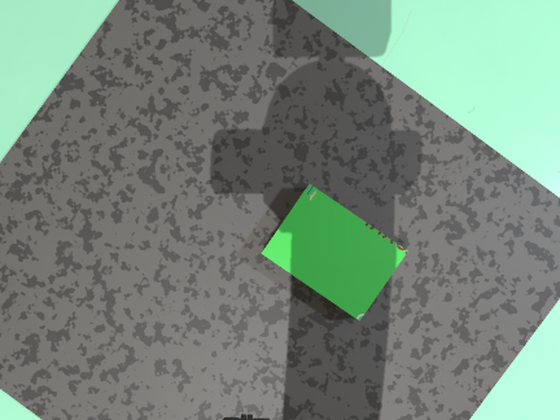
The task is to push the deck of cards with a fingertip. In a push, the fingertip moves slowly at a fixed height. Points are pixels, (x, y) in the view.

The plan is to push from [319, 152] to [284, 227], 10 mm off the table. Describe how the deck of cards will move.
It slides, and turns counterclockwise by about 35° (seen from above).
